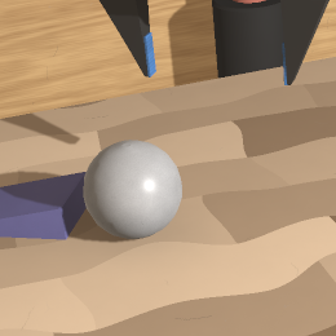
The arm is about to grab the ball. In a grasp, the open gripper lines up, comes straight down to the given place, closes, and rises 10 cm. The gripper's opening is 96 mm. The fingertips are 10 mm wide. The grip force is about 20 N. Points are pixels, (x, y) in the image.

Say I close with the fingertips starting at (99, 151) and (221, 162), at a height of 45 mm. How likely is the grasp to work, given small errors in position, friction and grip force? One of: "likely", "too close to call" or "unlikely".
unlikely
